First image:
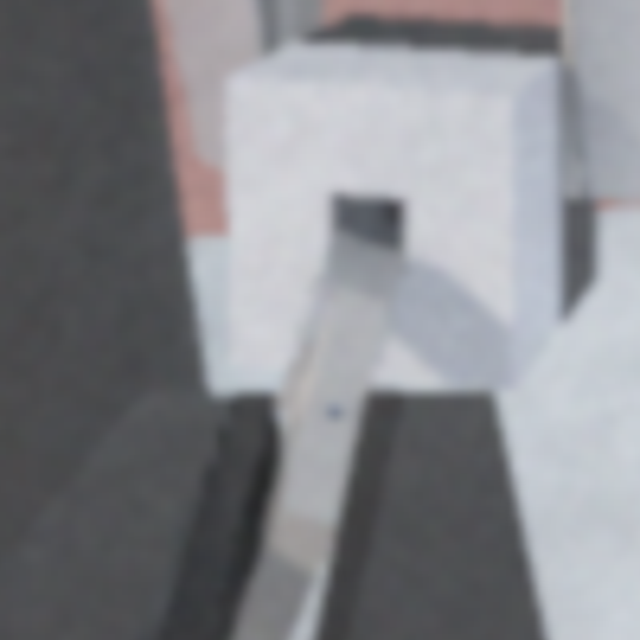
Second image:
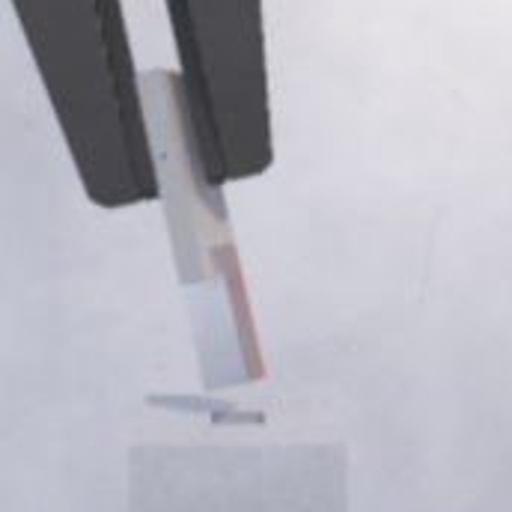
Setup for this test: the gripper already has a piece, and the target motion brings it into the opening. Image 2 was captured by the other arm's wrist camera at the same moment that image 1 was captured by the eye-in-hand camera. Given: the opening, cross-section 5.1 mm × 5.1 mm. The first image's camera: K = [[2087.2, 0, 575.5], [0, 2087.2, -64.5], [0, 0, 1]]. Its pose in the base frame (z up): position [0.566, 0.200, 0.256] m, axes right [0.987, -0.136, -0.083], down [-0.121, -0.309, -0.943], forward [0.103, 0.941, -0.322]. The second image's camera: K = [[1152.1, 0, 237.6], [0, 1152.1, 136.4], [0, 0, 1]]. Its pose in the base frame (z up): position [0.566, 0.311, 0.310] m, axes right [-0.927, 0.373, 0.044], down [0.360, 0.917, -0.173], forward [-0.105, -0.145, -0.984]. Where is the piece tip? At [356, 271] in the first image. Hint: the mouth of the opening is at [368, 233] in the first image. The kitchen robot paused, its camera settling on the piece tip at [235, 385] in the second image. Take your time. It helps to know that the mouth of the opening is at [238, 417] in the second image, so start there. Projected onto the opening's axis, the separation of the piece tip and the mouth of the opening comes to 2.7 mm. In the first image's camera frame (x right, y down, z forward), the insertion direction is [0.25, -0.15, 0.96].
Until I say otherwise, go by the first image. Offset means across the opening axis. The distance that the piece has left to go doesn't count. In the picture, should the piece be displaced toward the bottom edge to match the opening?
No
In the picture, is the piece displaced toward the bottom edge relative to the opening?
Yes
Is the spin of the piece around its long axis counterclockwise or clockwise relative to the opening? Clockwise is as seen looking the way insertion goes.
clockwise
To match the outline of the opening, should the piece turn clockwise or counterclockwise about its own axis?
counterclockwise
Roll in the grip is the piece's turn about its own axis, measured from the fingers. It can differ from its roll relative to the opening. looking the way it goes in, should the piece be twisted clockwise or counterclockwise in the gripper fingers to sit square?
counterclockwise
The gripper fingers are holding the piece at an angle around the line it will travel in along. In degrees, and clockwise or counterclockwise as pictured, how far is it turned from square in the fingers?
22.6 degrees, clockwise
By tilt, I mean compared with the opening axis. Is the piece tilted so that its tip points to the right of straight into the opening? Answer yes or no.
no
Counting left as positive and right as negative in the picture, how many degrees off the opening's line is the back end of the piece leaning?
-12.9°
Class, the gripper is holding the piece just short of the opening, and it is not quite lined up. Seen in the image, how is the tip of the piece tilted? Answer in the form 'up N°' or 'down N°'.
up 10.7°
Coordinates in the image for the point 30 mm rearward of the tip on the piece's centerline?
[283, 573]
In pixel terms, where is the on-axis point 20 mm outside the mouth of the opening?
[241, 340]
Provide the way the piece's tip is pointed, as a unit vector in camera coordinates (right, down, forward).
[0.02, -0.33, 0.94]
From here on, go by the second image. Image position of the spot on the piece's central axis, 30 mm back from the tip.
[169, 90]
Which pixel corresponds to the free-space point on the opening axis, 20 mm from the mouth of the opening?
[238, 208]
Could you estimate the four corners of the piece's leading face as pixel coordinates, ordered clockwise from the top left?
[204, 393], [224, 386], [266, 377], [248, 383]
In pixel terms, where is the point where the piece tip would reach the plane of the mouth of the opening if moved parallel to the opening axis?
[235, 413]
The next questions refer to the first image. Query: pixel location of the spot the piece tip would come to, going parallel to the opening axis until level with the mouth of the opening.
[371, 258]
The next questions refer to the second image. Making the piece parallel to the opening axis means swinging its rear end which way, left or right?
right
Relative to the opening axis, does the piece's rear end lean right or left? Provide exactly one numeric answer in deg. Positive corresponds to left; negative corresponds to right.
12.9
